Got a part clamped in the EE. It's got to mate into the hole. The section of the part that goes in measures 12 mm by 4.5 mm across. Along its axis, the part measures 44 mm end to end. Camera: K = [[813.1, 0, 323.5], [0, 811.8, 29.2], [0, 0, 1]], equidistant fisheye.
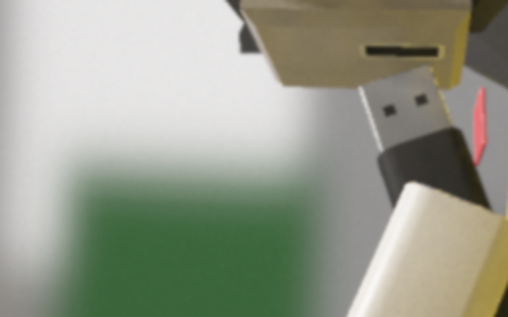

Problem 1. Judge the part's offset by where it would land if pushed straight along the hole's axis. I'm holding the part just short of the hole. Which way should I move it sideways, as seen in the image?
Right.
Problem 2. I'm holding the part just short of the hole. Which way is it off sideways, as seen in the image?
Left.
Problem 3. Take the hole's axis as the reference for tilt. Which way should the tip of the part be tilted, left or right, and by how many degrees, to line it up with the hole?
Right, 20 degrees
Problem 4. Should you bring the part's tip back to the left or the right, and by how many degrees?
The right, 20°
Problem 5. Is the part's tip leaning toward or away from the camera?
It's leaning away from the camera.
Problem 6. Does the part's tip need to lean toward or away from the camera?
It needs to lean toward the camera.
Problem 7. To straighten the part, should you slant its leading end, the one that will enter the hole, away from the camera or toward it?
toward
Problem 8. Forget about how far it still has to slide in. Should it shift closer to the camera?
No
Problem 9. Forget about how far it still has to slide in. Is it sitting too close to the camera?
Yes
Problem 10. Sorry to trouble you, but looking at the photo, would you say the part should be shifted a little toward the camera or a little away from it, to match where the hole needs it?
away
